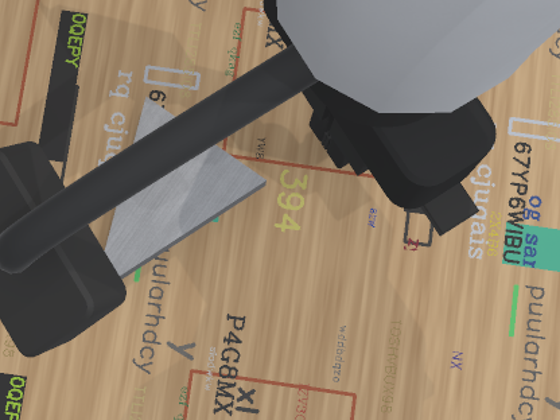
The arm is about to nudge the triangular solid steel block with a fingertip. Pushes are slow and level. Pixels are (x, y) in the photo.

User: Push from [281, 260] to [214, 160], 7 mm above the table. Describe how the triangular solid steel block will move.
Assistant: It slides, and turns counterclockwise by about 40° (seen from above).
